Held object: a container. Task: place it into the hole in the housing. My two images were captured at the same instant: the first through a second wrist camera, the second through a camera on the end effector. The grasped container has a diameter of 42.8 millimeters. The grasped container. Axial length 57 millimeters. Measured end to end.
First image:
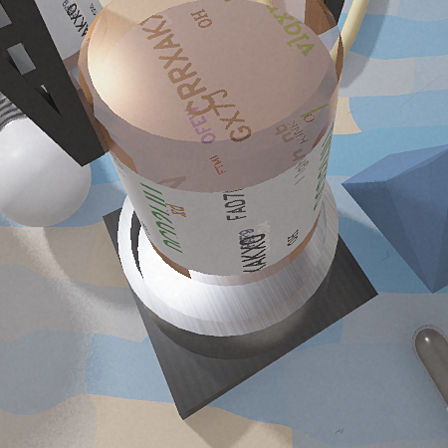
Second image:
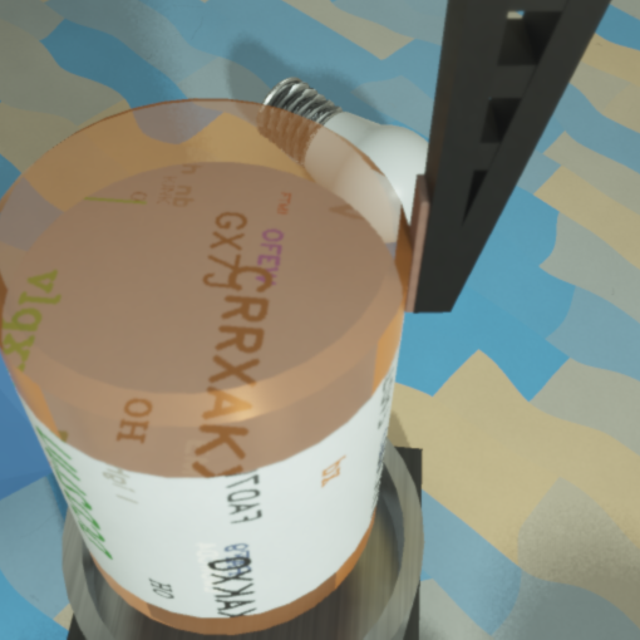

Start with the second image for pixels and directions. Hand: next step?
It's lined up and straight, so guide it straight in.
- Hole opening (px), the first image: [228, 219]
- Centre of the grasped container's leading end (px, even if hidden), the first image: [232, 198]
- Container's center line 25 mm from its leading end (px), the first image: [224, 144]
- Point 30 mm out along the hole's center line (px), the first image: [219, 159]
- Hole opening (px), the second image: [243, 525]
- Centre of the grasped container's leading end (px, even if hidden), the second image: [230, 492]
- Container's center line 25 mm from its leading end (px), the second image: [218, 401]
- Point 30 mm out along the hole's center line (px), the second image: [232, 426]
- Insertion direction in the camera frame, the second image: [0.00, 0.62, 0.79]
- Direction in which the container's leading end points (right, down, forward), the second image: [0.00, 0.62, 0.78]
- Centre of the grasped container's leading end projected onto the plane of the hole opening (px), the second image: [234, 522]
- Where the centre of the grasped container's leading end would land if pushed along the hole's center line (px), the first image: [234, 217]
